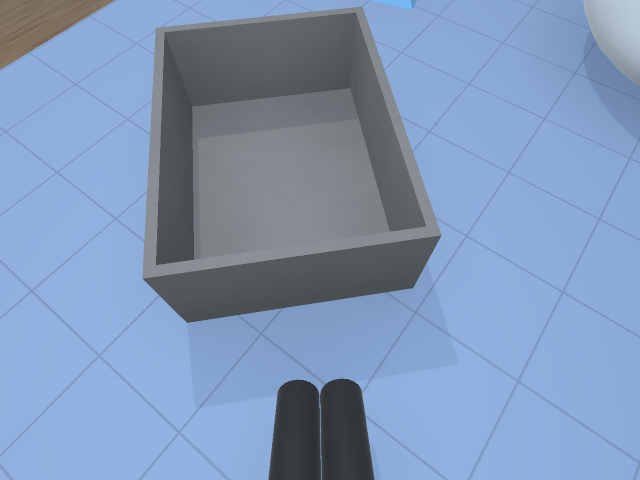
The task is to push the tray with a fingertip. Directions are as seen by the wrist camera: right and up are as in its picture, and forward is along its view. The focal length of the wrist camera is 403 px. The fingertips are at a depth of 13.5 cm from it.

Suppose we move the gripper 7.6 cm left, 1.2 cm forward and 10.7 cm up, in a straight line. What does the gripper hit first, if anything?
The tray

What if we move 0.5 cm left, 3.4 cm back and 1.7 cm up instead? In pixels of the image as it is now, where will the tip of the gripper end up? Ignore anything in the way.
(301, 387)
